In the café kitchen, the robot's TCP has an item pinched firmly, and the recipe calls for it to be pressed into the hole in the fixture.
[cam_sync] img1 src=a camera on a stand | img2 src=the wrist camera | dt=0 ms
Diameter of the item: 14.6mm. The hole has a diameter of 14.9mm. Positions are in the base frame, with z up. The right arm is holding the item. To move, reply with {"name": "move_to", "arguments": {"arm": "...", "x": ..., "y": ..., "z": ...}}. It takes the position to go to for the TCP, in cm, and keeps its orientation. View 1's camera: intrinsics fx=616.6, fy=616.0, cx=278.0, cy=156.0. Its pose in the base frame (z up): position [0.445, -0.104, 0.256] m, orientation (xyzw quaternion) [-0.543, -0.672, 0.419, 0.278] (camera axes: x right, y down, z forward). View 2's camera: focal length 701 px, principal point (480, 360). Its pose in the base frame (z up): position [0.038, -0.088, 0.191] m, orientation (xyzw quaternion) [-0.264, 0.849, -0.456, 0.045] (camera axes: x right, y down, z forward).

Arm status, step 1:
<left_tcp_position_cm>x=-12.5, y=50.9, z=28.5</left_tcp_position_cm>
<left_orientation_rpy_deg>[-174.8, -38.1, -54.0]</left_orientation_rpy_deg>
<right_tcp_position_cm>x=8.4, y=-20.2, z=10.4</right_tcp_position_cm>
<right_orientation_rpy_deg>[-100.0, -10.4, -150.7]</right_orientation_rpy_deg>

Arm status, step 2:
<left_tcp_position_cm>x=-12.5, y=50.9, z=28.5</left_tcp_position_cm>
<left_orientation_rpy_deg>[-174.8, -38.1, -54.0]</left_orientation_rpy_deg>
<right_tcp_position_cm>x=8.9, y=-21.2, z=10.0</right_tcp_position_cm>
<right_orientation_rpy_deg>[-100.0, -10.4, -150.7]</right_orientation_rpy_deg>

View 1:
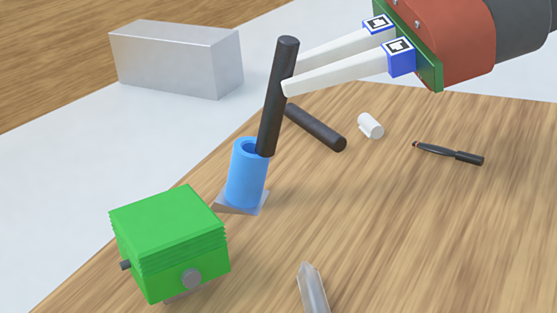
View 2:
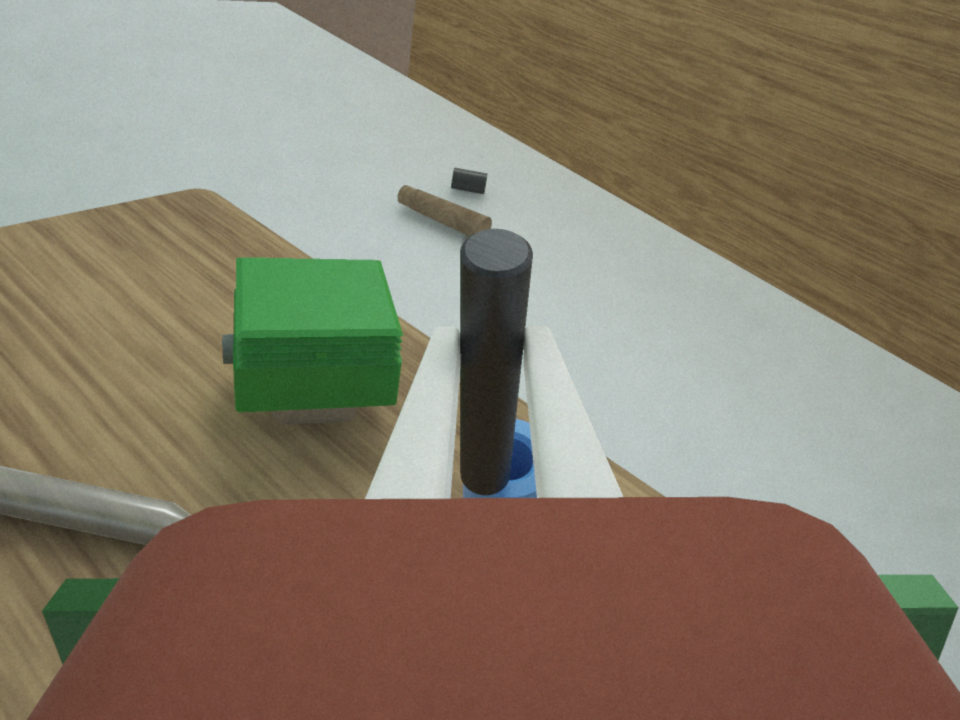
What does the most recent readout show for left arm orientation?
[-174.8, -38.1, -54.0]

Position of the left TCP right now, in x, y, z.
x=-12.5, y=50.9, z=28.5
